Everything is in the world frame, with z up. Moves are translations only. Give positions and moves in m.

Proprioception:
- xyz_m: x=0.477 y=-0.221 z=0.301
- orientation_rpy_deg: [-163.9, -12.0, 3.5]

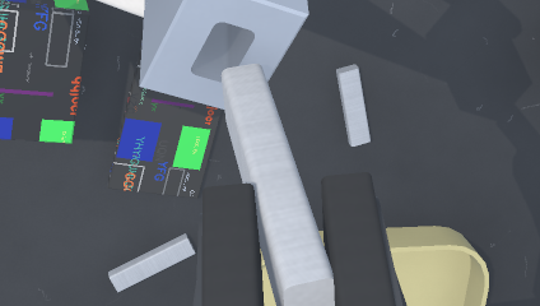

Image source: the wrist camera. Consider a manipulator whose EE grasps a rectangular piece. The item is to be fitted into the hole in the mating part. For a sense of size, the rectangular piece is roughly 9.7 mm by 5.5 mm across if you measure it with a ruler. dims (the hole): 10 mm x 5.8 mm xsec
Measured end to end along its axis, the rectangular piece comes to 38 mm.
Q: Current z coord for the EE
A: 0.301 m
